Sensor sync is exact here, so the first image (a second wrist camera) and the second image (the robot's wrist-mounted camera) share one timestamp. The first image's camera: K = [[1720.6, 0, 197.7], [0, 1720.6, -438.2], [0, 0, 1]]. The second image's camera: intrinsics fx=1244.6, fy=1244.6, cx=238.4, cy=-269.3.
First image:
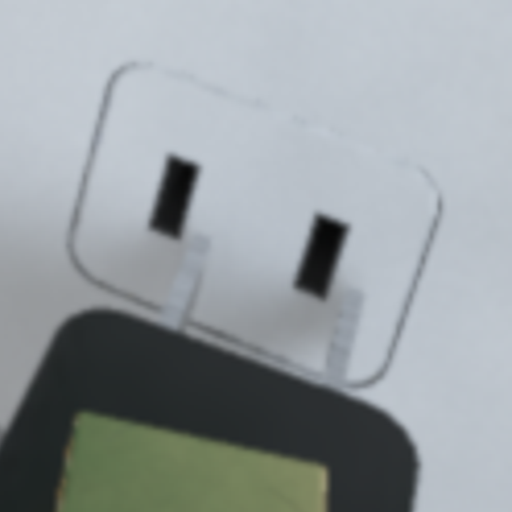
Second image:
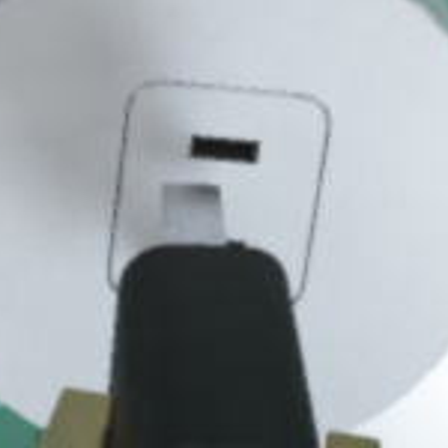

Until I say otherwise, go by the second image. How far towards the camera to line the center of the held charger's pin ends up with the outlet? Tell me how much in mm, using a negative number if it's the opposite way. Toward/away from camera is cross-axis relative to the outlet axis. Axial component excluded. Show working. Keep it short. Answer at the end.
The second image: tip at [184, 237], outlet at [217, 199]
The first image: tip at [271, 292], outlet at [246, 226]
Let g be the gap along the axis, d the offset away from the second image's camera, and s the offset to the right in the second image
s ≈ -3.7 mm
In the second image it looks 3.7 mm out along the axis: 0.56 g + 0.83 d + 0.02 s = 3.7
In the first image it looks 3.7 mm out along the axis: 0.62 g - 0.17 d - 0.77 s = 3.7
Solving: g = 2.2 mm, d = 3.1 mm
Answer: 3.1
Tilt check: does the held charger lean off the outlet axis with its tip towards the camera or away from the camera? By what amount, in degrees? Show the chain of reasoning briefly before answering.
Tip at [184, 237]
20 mm back along its center line: [195, 374]
If it were straight, that would be at [183, 368]
The difference has a component of 6.5 px away from the camera
At about 8.93 px/mm, that's 6.5 / 8.93 = 0.7 mm
Its tail end leans asin(0.7 / 20) = 2° that way, so its tip points towards the camera
Answer: 2 degrees towards
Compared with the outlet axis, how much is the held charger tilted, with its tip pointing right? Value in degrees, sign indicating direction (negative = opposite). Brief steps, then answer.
Tip at [184, 237]
20 mm back along its center line: [195, 374]
If it were straight, that would be at [183, 368]
The difference has a component of 11.8 px right
At about 10.48 px/mm, that's 11.8 / 10.48 = 1.1 mm
Its tail end leans asin(1.1 / 20) = 3° that way, so its tip points left
Answer: -3
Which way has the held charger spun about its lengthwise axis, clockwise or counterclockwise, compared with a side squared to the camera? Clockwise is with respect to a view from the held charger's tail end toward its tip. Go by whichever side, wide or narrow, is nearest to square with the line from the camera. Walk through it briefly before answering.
Across its tip, its midline runs from [156, 236] to [213, 237]
Square to the camera, that would run from [156, 240] to [213, 234]
So it's rolled about 9° clockwise
Answer: clockwise
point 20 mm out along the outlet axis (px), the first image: [175, 398]
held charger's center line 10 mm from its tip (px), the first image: [245, 373]
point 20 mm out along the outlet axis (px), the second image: [221, 323]
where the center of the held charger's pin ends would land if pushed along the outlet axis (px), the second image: [184, 224]
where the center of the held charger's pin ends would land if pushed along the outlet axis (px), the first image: [278, 275]
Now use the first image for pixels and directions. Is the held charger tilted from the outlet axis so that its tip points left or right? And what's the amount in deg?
1 degree left
